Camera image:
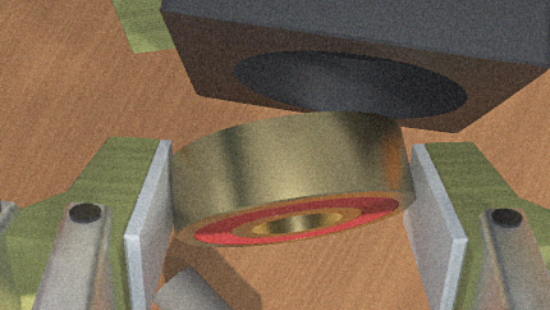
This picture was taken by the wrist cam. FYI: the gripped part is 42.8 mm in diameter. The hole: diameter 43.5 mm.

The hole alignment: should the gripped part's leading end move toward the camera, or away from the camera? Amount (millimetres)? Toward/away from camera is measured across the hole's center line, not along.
toward, 1.3 mm
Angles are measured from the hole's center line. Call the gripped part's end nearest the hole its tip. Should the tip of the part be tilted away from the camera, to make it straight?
No
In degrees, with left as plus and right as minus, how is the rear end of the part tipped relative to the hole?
-18°
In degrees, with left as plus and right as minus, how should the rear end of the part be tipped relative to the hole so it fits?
+18°
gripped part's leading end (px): (286, 154)
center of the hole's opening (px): (349, 90)
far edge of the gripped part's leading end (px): (289, 181)
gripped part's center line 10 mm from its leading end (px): (294, 207)
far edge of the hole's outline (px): (342, 115)
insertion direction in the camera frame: [0.17, -0.91, 0.38]
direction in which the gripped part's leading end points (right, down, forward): [-0.13, -0.85, 0.51]
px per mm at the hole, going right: 5.4
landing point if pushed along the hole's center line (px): (297, 85)
